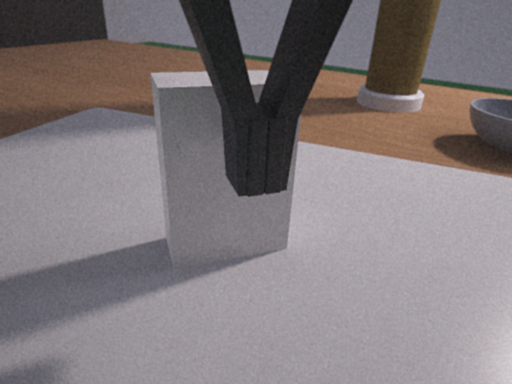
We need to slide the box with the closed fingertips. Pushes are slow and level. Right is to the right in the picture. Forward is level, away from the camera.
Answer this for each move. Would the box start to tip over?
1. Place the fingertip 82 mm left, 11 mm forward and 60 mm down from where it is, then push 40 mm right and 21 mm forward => No
